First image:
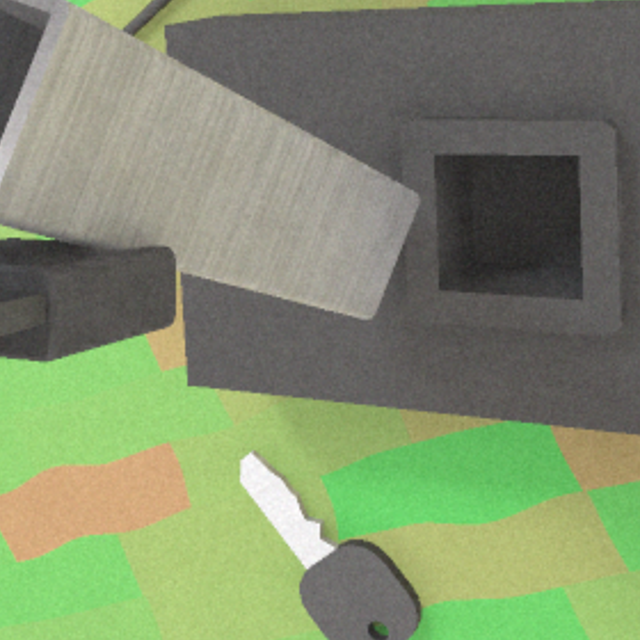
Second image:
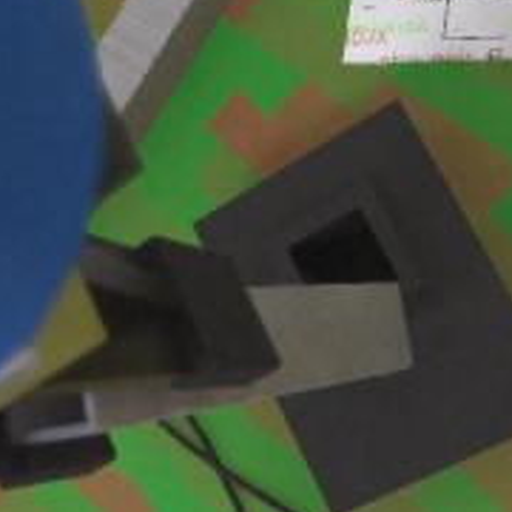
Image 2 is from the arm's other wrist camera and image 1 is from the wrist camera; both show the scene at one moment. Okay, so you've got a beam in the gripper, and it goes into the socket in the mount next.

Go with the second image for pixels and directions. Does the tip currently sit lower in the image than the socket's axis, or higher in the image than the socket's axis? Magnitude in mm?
20 mm lower

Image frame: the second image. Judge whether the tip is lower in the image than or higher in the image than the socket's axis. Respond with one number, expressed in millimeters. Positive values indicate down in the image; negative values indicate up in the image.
20

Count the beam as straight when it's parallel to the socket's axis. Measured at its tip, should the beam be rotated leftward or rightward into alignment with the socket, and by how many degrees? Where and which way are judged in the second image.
Leftward, 18°

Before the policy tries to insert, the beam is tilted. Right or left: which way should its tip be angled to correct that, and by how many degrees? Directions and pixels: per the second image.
Left, 18 degrees

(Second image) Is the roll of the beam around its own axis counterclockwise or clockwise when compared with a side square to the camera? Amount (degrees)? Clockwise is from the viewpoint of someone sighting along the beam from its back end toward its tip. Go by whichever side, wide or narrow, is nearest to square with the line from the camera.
4° counterclockwise

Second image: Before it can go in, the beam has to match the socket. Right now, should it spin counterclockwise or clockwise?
counterclockwise

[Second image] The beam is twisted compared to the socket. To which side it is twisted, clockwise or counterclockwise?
Clockwise

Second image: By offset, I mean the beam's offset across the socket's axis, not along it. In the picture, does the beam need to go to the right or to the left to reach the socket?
It needs to go to the left.

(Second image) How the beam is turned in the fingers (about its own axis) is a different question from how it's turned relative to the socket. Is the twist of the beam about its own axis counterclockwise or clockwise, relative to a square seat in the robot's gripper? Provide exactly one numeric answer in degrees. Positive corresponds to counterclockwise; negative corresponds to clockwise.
-18

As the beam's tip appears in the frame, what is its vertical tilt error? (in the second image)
Tip tilted up

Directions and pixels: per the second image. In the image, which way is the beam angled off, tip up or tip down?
Tip up
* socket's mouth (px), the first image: (507, 225)
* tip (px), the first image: (336, 234)
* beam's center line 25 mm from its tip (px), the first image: (272, 208)
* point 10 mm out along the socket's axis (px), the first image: (489, 239)
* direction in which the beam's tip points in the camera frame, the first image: [0.48, 0.21, 0.85]
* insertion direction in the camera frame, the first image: [0.49, -0.14, 0.86]
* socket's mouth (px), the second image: (340, 263)
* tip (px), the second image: (366, 332)
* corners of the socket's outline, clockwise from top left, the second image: (285, 248), (359, 206), (398, 278), (322, 319)
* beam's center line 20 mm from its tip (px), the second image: (322, 337)
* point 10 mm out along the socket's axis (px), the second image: (332, 255)
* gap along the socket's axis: 14 mm
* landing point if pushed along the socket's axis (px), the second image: (376, 338)
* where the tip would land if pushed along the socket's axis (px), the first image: (369, 214)

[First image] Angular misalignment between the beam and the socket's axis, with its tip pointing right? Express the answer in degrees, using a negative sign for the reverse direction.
1

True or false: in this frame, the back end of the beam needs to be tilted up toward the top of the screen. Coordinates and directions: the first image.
False

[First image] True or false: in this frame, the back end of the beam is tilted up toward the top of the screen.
True
